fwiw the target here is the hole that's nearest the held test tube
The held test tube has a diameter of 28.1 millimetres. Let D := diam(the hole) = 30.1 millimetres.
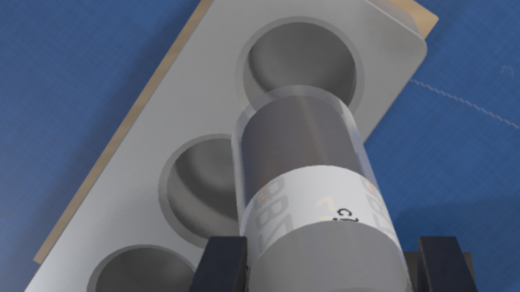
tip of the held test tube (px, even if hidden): [293, 138]
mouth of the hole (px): [299, 79]
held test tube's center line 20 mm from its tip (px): [305, 190]
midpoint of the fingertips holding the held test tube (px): [332, 285]
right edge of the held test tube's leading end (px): [348, 140]
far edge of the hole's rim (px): [291, 134]
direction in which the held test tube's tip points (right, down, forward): [-0.16, -0.42, 0.89]
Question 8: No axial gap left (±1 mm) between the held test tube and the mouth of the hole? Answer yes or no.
no
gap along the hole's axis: 32.7 mm
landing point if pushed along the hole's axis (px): [299, 96]
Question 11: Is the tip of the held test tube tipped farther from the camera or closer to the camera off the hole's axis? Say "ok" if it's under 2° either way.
closer
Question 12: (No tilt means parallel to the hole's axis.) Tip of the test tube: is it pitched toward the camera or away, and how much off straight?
Toward, 11°
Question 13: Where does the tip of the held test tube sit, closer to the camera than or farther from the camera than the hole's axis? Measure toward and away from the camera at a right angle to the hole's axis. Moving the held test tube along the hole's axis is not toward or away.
farther
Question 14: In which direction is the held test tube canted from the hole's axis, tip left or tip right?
left
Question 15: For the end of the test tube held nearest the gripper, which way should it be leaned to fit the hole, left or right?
left
